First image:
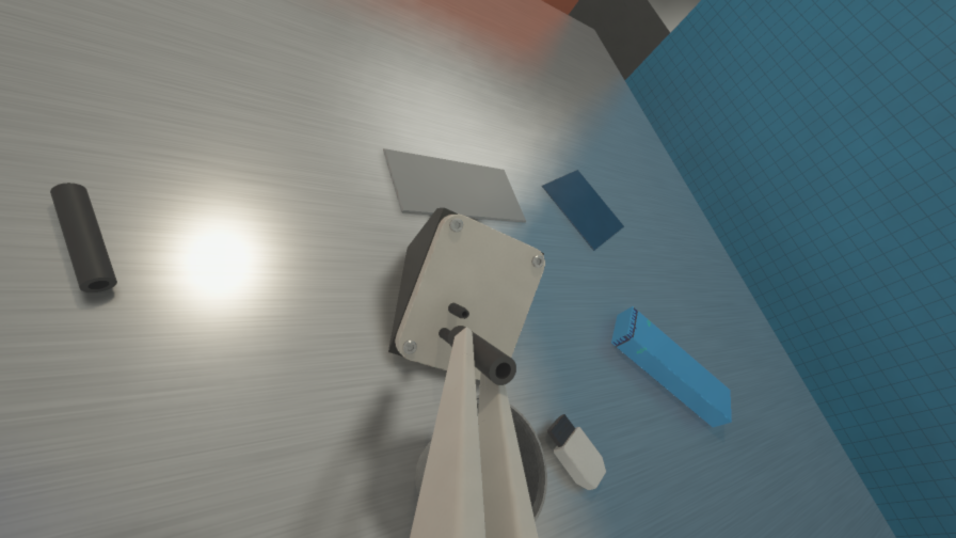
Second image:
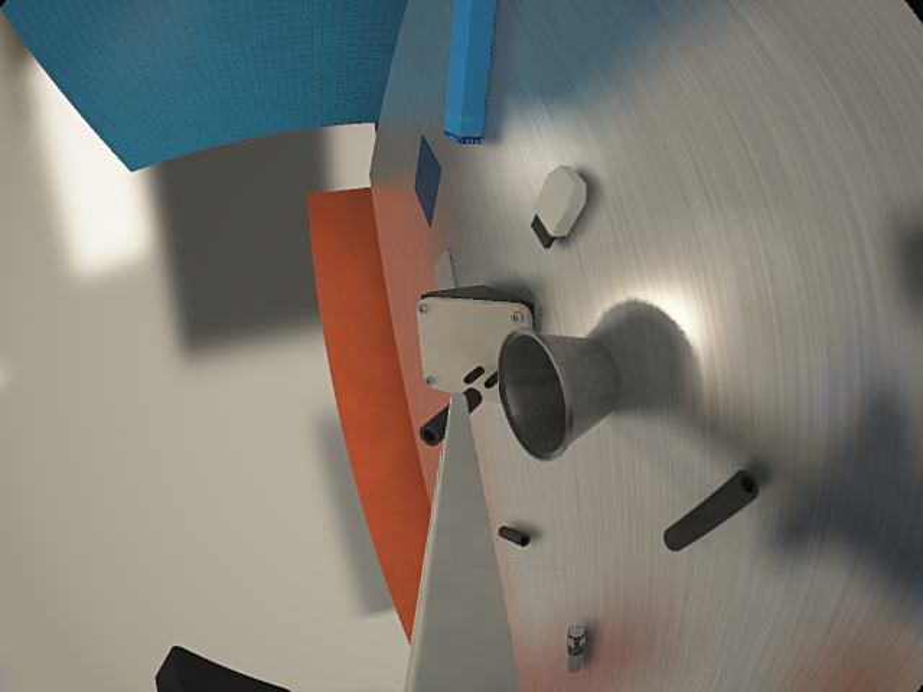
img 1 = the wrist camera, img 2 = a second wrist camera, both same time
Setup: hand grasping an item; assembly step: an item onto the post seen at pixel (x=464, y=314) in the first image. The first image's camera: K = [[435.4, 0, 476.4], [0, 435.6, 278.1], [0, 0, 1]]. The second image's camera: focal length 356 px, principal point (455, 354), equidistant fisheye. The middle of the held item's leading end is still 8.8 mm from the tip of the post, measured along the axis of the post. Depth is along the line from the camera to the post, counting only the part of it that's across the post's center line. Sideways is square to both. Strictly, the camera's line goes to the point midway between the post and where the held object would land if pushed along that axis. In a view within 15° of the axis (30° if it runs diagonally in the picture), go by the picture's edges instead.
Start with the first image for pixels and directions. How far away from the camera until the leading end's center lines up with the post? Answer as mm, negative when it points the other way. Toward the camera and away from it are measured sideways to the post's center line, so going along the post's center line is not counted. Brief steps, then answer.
The first image: leading end at (459, 337), post at (464, 314)
The second image: leading end at (473, 396), post at (466, 380)
Let g be the gap along the axis, d the offset away from the first image's camera, and s the offset downward in the first image
s ≈ 9.0 mm
In the first image it looks 2.0 mm out along the axis: 0.41 g + 0.91 d - 0.06 s = 2.0
In the second image it looks 2.1 mm out along the axis: 0.64 g - 0.61 d - 0.47 s = 2.1
Solving: g = 8.8 mm, d = -1.2 mm
=> 1.2
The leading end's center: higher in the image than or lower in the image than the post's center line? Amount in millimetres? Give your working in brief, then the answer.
Leading end at (459, 337), post at (464, 314)
Gap along the axis ≈ 8.8 mm
Pushed straight on, it lands at (451, 332)
Its miss has a component of 22.2 px down in the image
Scale that way ≈ 2.47 px/mm
Offset = 22.2 / 2.47 = 9.0 mm
=> Lower, 9.0 mm
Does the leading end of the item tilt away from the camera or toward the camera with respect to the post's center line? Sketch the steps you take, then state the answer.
Leading end at (459, 337)
30 mm back along its center line: (492, 362)
If it were straight, that would be at (491, 358)
The difference has a component of 2.9 px away from the camera
At about 2.69 px/mm, that's 2.9 / 2.69 = 1.1 mm
Its tail end leans asin(1.1 / 30) = 2° that way, so its leading end points toward the camera
=> Toward
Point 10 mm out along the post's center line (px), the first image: (474, 318)
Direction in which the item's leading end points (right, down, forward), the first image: [-0.40, -0.15, 0.90]
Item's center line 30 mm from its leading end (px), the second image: (439, 426)
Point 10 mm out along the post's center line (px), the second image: (456, 389)
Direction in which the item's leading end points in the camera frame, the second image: [0.50, -0.32, 0.81]
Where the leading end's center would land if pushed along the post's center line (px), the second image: (482, 389)
